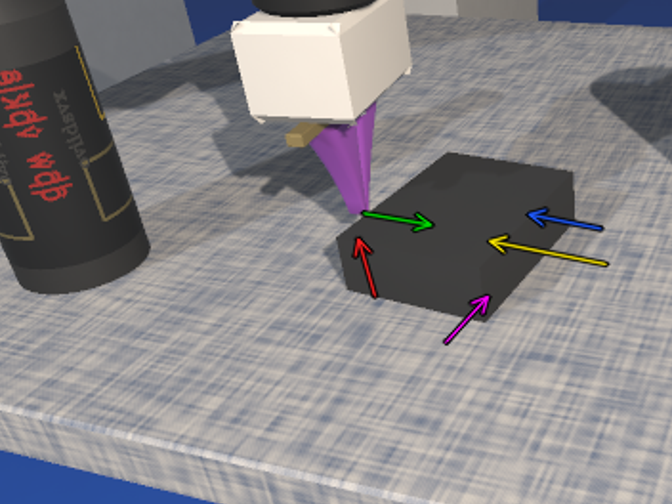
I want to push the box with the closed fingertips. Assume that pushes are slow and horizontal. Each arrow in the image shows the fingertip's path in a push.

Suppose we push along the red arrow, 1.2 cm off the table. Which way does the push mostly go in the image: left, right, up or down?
up

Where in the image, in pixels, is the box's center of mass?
[464, 228]

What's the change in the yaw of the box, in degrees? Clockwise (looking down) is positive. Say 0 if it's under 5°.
31
